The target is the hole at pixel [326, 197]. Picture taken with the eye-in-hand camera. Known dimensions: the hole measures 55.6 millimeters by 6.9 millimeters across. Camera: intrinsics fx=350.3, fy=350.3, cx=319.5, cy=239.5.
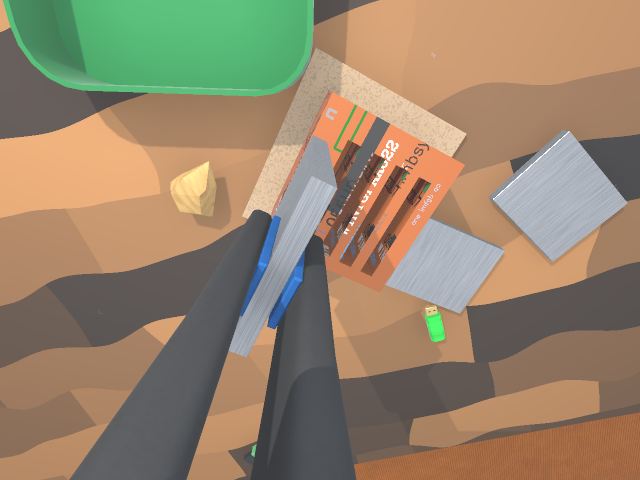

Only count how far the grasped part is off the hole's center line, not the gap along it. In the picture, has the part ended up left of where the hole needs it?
Yes
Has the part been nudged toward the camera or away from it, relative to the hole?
Toward it
